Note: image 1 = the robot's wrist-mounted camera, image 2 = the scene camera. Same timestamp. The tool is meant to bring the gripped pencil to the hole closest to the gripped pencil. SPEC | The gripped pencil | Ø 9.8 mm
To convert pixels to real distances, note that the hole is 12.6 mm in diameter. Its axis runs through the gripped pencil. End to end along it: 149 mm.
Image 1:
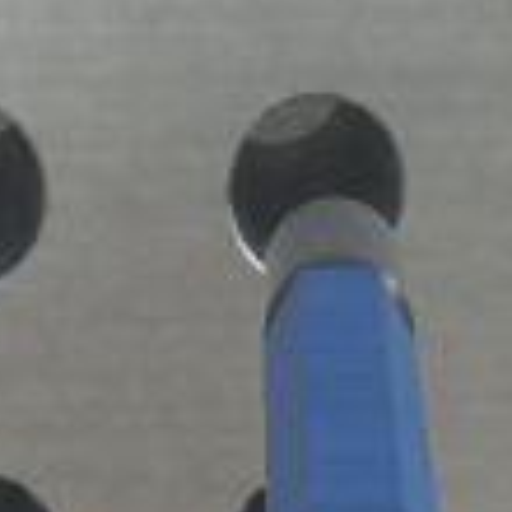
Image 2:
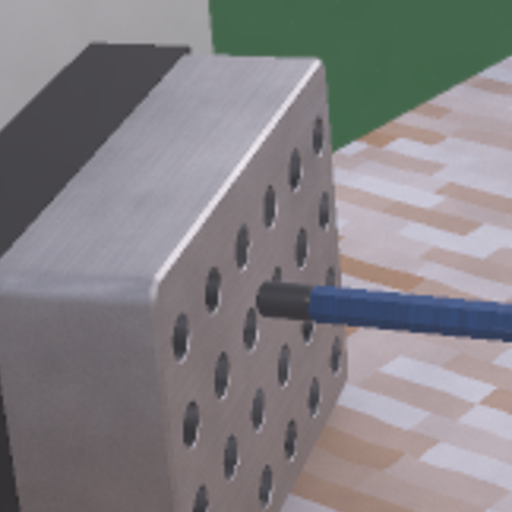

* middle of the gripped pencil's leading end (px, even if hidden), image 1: [334, 270]
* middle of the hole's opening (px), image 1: [317, 193]
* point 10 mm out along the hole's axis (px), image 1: [331, 234]
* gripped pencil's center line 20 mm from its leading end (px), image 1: [341, 365]
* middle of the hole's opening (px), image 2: [213, 290]
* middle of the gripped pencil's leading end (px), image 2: [261, 298]
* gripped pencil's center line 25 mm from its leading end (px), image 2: [351, 307]
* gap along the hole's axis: 13 mm
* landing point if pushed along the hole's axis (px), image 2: [214, 295]
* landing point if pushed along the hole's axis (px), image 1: [316, 215]
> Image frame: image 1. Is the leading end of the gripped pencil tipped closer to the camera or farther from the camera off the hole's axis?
farther
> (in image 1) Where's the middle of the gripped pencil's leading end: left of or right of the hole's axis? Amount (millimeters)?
1 mm left
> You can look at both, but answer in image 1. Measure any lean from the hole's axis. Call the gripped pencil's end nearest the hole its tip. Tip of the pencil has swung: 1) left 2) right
2
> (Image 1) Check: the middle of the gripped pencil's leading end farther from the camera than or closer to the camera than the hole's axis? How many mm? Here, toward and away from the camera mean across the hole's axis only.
1 mm farther
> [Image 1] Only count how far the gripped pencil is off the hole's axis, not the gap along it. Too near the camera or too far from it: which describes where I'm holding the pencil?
Too far from it.
